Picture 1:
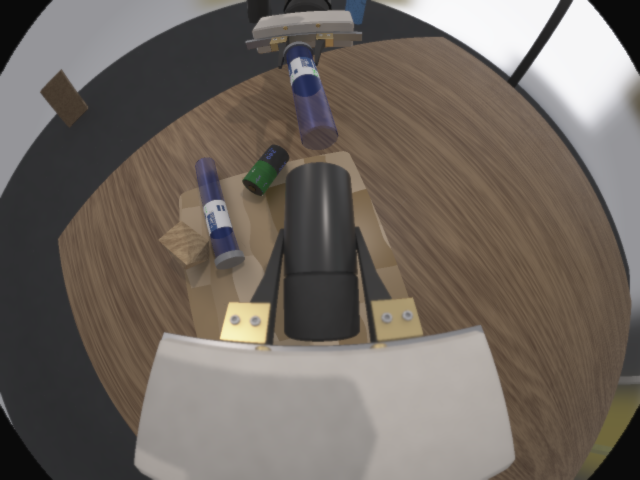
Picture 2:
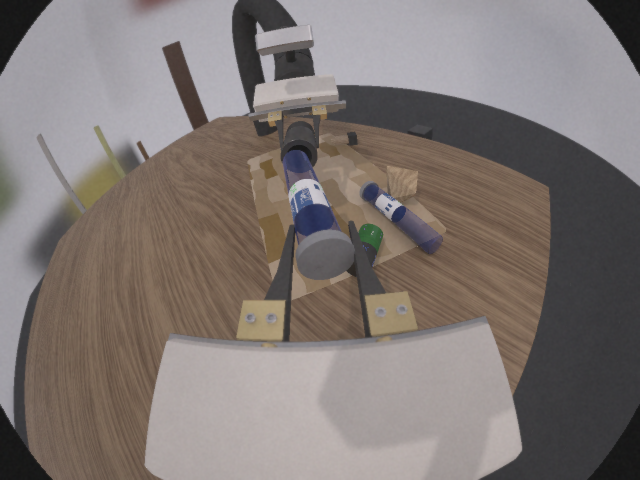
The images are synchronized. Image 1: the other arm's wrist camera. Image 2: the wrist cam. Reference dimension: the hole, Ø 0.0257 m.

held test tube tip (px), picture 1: [320, 139]
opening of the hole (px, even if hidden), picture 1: [318, 180]
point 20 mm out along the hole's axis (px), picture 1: [317, 152]
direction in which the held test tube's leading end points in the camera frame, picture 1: [0.17, 0.95, -0.26]
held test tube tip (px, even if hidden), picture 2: [295, 161]
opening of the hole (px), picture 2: [299, 156]
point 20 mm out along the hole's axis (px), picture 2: [298, 164]
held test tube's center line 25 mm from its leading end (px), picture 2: [299, 173]
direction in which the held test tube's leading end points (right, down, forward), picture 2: [-0.21, -0.66, 0.72]
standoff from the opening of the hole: 25.6 mm
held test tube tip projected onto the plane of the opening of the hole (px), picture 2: [296, 151]
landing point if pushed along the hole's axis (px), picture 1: [321, 174]

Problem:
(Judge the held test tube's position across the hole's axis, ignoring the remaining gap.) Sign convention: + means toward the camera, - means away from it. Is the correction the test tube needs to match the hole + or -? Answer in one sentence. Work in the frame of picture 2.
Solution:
The correction is -.

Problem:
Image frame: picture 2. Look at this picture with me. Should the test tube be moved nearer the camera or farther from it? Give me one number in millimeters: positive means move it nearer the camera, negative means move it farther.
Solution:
-5.4 mm

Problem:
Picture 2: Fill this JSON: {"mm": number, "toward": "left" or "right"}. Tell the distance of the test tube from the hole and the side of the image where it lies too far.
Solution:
{"mm": 3.0, "toward": "left"}

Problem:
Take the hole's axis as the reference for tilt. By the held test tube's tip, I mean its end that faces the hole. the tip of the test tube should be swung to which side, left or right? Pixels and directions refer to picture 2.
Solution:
right

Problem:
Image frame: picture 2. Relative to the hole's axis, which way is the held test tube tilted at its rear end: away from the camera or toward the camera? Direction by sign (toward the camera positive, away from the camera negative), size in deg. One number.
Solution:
+2

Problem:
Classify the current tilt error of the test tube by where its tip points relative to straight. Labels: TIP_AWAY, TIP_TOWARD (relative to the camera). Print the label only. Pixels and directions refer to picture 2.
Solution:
TIP_AWAY
